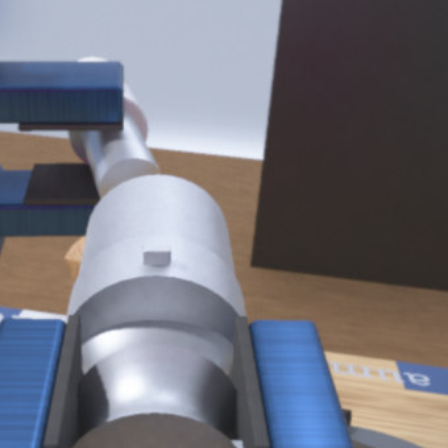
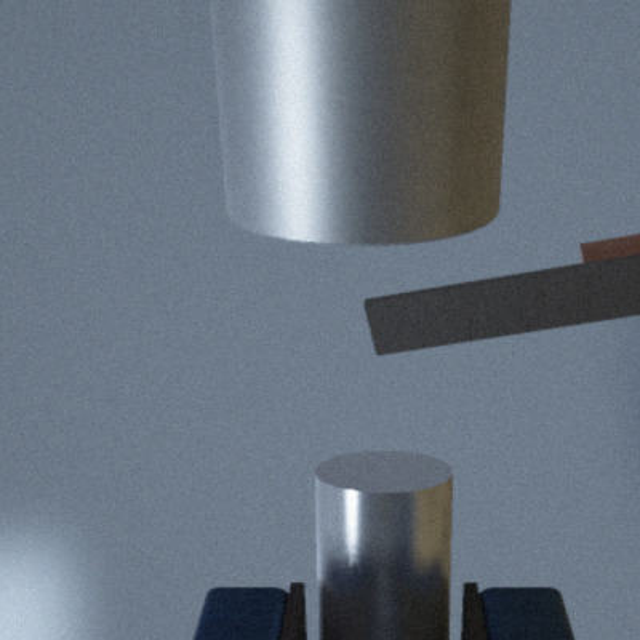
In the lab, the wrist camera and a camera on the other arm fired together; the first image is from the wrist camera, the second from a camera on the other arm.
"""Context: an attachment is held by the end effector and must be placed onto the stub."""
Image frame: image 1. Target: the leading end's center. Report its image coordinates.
(157, 238)
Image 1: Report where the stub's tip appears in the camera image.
(132, 188)
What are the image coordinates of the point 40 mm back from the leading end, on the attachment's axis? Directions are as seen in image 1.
(155, 405)
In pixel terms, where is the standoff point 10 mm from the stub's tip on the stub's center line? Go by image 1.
(141, 211)
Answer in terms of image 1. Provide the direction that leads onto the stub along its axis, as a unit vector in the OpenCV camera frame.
[-0.20, -0.41, 0.89]
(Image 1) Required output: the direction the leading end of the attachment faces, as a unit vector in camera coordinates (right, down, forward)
[0.00, -0.42, 0.91]
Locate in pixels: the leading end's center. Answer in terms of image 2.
(363, 209)
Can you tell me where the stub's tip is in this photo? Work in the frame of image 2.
(383, 470)
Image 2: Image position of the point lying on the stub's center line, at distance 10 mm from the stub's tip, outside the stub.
(383, 363)
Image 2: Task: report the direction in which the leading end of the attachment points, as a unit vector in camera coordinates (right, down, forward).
[0.00, 0.89, 0.46]
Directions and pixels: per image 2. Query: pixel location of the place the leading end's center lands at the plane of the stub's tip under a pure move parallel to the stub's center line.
(365, 469)
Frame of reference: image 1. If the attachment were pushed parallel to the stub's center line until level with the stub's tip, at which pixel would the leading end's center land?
(132, 180)
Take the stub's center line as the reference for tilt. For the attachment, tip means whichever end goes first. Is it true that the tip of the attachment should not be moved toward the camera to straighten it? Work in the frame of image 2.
No
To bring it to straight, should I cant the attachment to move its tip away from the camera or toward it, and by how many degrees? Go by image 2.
Tip toward the camera, 12°
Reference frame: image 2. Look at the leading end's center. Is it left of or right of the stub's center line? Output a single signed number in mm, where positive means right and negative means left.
-1.7
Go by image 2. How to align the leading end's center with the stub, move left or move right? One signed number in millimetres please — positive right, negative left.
1.7
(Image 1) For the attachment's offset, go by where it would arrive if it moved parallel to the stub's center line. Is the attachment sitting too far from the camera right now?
No
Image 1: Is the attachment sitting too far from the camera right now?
No
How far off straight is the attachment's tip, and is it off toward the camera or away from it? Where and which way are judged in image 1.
4°, away from the camera
